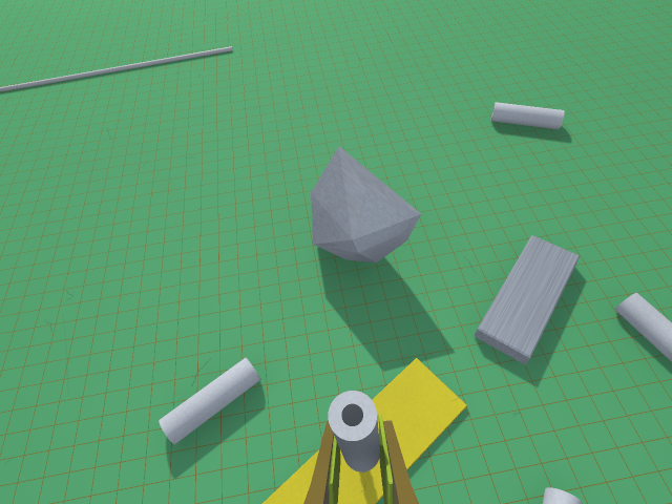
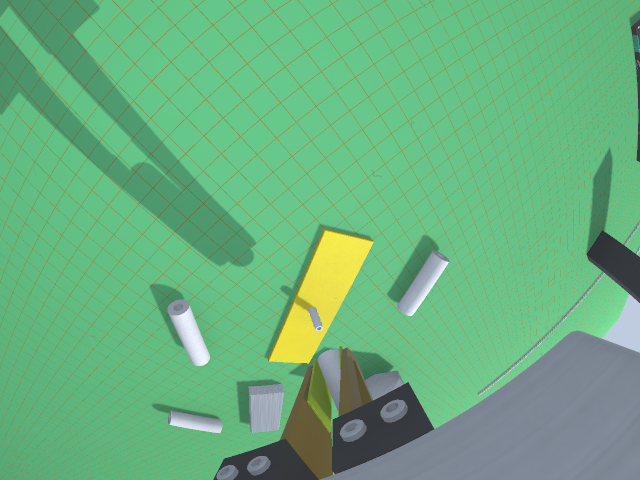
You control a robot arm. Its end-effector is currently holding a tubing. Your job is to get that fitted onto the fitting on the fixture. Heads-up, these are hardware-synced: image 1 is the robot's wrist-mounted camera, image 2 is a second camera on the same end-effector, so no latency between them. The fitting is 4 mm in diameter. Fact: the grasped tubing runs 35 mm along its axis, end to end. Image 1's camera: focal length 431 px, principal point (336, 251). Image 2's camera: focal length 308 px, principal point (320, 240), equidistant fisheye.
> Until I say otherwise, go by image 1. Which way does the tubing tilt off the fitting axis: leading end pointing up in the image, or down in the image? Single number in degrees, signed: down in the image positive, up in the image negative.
0
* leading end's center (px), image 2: (329, 357)
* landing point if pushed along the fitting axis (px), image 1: (362, 464)
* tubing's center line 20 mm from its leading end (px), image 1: (357, 433)
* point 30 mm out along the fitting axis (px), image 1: (361, 433)
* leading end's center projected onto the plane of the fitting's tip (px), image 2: (317, 326)
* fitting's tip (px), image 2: (319, 328)
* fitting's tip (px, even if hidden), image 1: (362, 457)
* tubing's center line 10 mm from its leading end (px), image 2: (337, 376)
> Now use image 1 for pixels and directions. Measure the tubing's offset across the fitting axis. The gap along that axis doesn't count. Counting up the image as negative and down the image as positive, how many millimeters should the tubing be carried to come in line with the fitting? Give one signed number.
-1.7 mm
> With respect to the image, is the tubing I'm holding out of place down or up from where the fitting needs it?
down
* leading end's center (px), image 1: (361, 451)
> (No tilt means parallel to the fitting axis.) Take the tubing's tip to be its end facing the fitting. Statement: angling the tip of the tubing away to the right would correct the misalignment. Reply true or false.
false
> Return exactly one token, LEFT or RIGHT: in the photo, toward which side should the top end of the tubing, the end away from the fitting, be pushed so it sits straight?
RIGHT
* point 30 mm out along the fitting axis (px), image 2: (340, 384)
